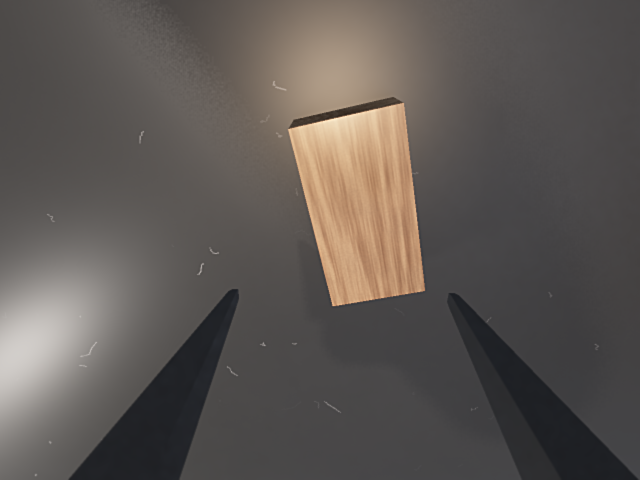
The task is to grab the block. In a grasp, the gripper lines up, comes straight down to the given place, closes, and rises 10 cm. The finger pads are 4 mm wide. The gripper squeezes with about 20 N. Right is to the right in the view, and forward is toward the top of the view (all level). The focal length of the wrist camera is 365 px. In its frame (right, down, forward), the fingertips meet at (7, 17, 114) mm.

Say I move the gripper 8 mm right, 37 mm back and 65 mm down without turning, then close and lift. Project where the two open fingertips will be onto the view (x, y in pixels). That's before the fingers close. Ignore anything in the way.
(289, 280) and (415, 282)

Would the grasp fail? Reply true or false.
true

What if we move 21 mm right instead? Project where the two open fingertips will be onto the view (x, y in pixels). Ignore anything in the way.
(305, 294) and (516, 298)

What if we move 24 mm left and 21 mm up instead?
(129, 338) and (378, 343)

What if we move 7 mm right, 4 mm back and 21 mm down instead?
(270, 269) and (448, 272)

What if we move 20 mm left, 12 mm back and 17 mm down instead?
(197, 291) and (373, 294)

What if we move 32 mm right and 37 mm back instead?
(339, 381) and (523, 385)

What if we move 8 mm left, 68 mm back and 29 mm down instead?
(250, 378) and (389, 381)

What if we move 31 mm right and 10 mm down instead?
(338, 276) and (533, 280)
